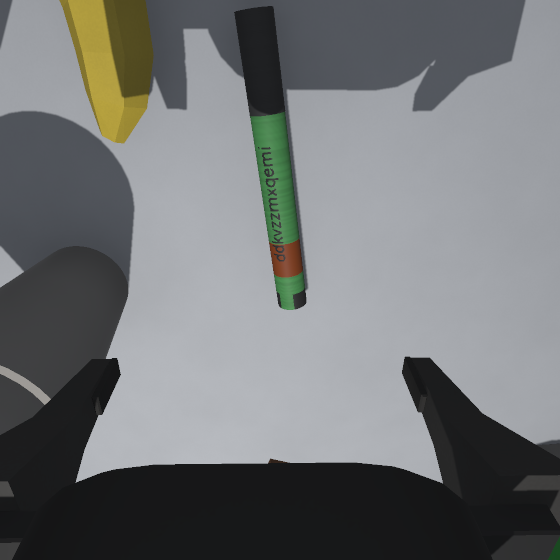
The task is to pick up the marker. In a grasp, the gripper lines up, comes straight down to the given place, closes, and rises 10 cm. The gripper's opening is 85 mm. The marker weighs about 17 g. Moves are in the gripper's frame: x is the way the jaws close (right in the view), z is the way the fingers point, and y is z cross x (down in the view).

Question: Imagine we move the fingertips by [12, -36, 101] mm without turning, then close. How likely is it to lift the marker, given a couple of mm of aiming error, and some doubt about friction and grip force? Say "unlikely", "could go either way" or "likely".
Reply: could go either way

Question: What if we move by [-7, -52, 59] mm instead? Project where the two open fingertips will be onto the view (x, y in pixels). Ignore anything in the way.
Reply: [127, 146] and [361, 147]

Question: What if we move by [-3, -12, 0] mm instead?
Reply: [100, 333] and [396, 332]

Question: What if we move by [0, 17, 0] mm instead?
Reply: [128, 407] and [395, 405]

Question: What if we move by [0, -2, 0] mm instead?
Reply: [118, 359] and [403, 358]

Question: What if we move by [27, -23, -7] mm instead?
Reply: [201, 313] and [524, 312]

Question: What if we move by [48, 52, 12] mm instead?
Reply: [277, 452] and [498, 449]
